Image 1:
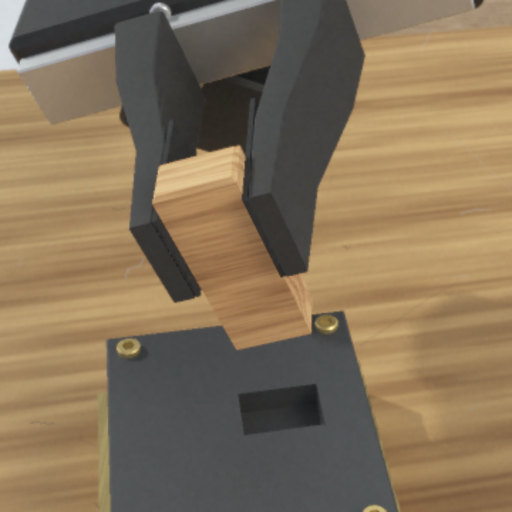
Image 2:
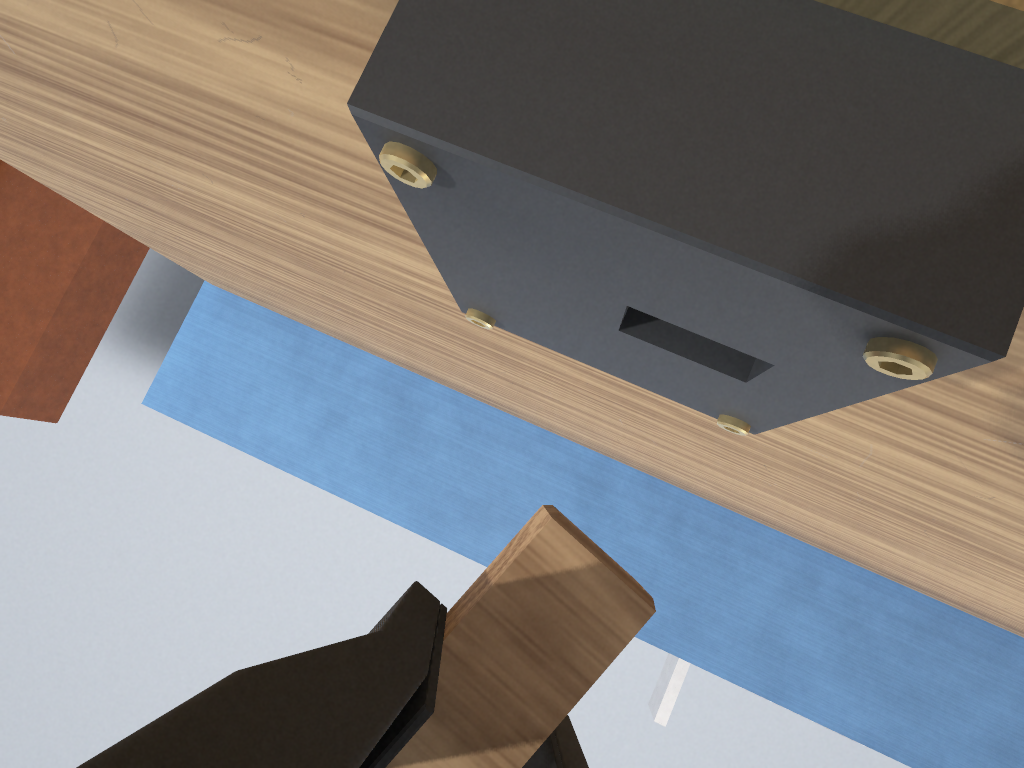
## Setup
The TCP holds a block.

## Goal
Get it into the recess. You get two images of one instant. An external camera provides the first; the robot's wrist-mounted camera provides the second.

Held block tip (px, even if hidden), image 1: [276, 325]
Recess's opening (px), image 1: [281, 408]
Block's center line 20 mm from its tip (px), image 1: [242, 260]
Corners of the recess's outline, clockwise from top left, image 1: [238, 394], [316, 383], [325, 424], [244, 435]
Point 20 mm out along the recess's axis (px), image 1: [278, 347]
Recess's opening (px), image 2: [689, 346]
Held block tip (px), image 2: [600, 549]
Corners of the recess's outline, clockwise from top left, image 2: [626, 305], [774, 365], [746, 382], [618, 330]
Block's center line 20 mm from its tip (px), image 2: [493, 671]
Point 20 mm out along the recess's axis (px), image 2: [629, 491]
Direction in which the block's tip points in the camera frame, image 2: [0.67, -0.74, 0.06]
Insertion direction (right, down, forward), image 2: [0.41, -0.91, 0.11]
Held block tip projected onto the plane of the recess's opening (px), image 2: [684, 347]
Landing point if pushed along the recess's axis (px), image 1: [280, 414]
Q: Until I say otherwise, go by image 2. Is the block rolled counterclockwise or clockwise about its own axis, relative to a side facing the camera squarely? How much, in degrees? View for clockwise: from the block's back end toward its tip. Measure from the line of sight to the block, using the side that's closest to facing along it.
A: Clockwise, 15 degrees
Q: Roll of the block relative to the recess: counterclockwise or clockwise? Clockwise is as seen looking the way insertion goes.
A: Clockwise
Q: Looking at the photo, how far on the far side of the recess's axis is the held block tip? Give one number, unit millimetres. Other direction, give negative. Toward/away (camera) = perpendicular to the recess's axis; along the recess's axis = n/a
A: 1.5
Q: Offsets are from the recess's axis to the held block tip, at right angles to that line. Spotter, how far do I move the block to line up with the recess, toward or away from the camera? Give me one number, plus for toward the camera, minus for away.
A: +1.5 mm
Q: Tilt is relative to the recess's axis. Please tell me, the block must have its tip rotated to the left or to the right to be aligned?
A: To the left.
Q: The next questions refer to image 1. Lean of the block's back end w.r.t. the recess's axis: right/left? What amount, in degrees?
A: Left, 18 degrees
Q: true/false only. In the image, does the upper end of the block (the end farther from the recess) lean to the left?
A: true
